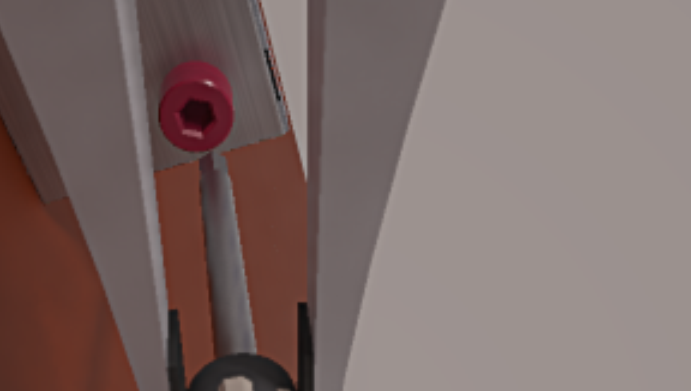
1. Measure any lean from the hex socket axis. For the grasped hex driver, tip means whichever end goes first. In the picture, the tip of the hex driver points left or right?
left
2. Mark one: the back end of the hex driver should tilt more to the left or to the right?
left
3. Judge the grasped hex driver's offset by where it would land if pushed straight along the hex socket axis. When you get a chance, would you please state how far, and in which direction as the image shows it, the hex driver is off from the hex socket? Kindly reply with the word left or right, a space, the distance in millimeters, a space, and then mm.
right 3.2 mm
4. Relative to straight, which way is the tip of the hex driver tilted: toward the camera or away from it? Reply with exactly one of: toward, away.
away
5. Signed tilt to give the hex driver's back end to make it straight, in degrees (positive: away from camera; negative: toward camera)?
+7°
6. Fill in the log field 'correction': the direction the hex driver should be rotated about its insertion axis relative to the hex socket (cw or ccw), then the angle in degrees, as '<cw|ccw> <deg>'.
ccw 14
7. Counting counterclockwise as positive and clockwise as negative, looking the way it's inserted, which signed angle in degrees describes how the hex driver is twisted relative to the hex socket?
-14°
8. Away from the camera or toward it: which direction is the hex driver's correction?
Toward the camera.
